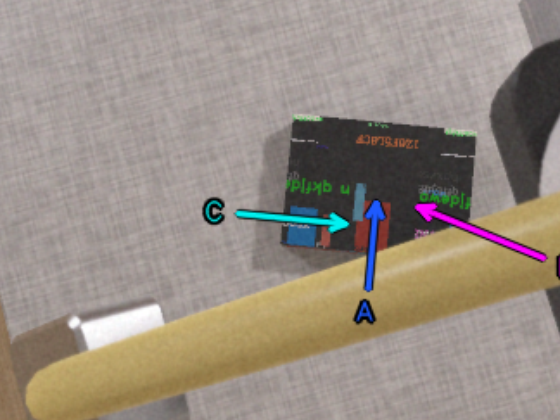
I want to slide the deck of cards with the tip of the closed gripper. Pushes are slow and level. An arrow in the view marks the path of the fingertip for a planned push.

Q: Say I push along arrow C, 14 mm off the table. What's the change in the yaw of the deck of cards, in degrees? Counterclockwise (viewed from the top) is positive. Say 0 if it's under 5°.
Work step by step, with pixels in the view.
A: The push goes from [238, 213] to [345, 224].
In the view, it goes mostly right.
The center of mass is at [378, 189].
The push's line passes below the center of mass.
Pushing right, below the center of mass, turns it counterclockwise.
Answer: 23
